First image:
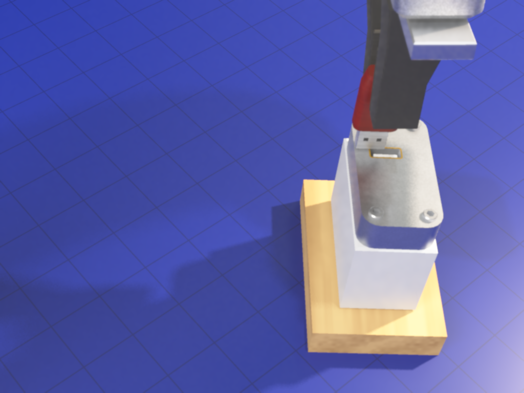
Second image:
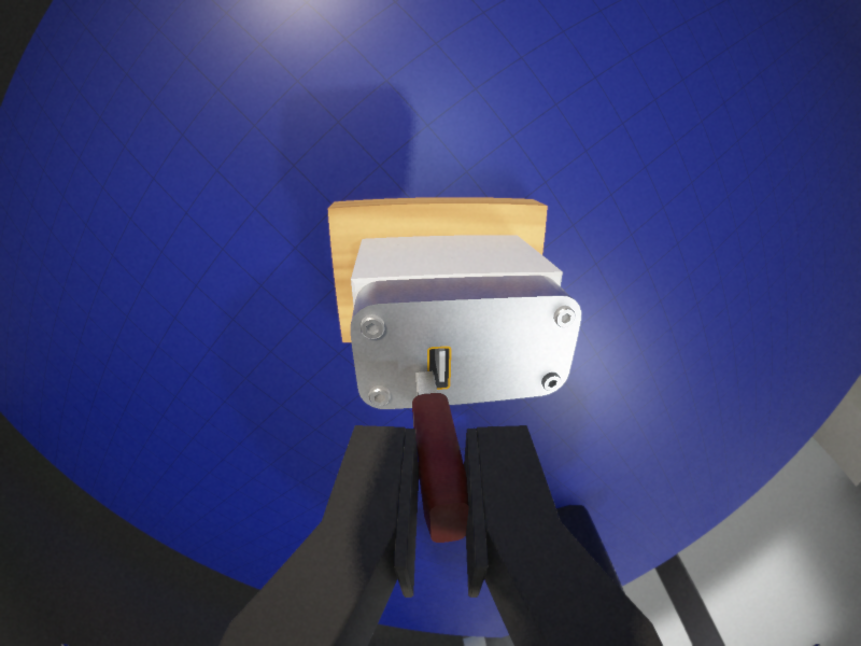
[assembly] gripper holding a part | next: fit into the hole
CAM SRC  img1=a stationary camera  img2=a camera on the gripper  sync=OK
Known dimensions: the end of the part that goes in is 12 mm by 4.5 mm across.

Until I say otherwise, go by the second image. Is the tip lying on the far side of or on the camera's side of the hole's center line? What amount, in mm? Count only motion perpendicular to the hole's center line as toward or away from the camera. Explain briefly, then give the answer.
The second image: tip at (425, 389), hole at (439, 368)
The first image: tip at (369, 145), hole at (385, 152)
Let g be the gap along the axis, d the offset away from the second image's camera, and s the offset to the right in the second image
s ≈ -4.5 mm
In the second image it looks 4.5 mm out along the axis: 0.59 g + 0.8 d + 0.03 s = 4.5
In the first image it looks 1.3 mm out along the axis: 0.69 g - 0.31 d - 0.65 s = 1.3
Solving: g = 0.2 mm, d = 5.7 mm
Answer: far side, 5.7 mm
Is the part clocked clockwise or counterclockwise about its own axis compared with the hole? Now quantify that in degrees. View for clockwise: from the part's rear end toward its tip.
counterclockwise, 1 degree
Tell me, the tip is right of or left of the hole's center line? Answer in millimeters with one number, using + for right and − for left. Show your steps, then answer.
Tip at (425, 389), hole at (439, 368)
Gap along the axis ≈ 0.2 mm
Pushed straight in, it lands at (425, 389)
Its miss has a component of 17.5 px left
Scale that way ≈ 3.85 px/mm
Offset = 17.5 / 3.85 = 4.5 mm
Answer: -4.5
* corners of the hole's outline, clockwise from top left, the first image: (369, 147), (400, 148), (401, 157), (370, 156)
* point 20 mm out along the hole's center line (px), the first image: (395, 117)
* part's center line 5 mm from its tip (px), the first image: (371, 136)
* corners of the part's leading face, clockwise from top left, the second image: (415, 371), (433, 370), (433, 405), (417, 407)
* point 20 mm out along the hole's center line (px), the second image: (451, 423)
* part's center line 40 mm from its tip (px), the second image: (448, 522)
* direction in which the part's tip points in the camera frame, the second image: [-0.14, -0.47, 0.87]
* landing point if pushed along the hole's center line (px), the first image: (369, 145)
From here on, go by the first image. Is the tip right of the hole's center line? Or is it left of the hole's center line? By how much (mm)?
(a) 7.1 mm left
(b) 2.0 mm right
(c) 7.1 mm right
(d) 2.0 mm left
a
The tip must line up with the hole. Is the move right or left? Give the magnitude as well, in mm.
right, 7.1 mm
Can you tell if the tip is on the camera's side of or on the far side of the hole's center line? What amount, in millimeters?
far side, 1.8 mm
